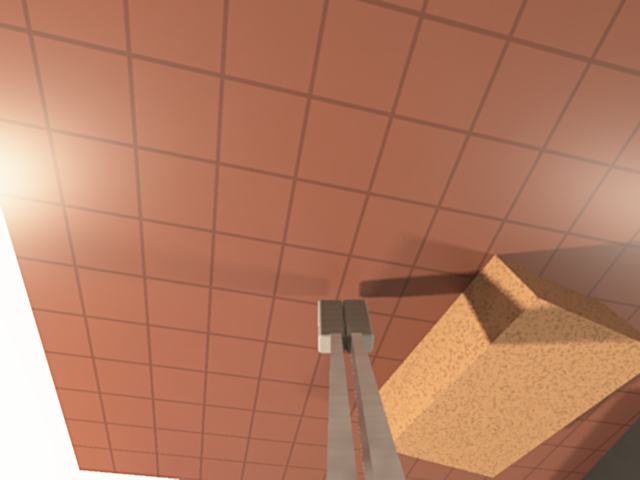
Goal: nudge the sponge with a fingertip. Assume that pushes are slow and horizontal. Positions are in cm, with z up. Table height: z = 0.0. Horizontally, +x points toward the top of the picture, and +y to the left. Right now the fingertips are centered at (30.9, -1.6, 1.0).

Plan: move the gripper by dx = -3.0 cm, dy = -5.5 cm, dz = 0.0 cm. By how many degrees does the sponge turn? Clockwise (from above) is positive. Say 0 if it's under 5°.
0

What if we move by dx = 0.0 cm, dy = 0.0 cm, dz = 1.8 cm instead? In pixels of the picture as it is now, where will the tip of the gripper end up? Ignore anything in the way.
(345, 341)

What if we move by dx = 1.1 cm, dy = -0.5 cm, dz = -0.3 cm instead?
(354, 281)
